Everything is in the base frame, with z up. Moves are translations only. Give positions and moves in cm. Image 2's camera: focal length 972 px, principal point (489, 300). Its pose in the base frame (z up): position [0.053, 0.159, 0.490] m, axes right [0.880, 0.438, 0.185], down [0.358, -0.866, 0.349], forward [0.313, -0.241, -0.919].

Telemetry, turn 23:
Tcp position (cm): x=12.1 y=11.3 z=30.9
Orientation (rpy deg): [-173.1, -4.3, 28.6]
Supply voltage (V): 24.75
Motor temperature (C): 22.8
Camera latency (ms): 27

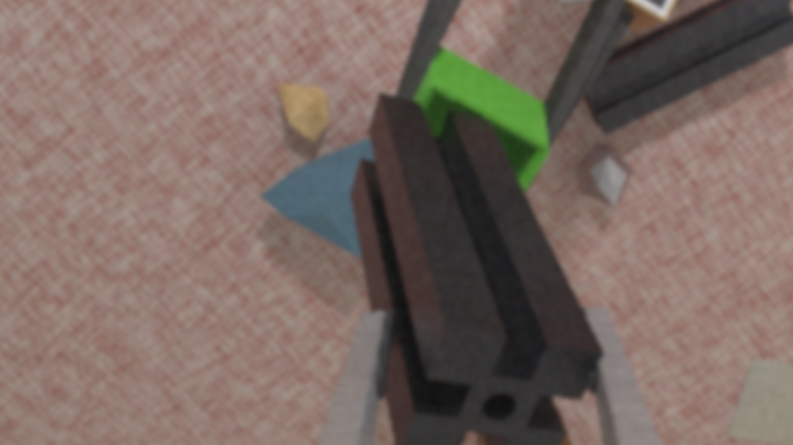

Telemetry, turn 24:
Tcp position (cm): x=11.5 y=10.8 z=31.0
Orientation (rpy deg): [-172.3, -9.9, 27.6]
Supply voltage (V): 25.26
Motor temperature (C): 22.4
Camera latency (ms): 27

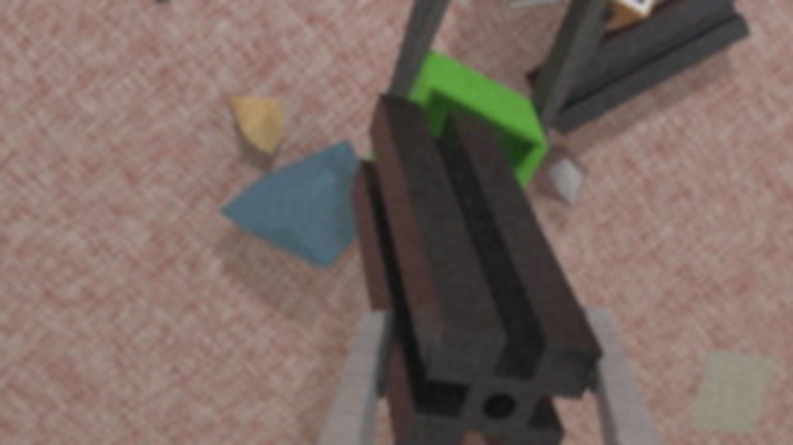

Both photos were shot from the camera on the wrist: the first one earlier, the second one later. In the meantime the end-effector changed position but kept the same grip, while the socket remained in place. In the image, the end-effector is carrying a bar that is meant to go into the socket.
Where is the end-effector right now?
x=11.5 y=10.8 z=31.0
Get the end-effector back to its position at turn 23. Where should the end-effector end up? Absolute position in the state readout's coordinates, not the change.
x=12.1 y=11.3 z=30.9
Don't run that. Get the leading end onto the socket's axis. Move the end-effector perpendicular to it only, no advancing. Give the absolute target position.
x=12.7 y=10.8 z=31.0
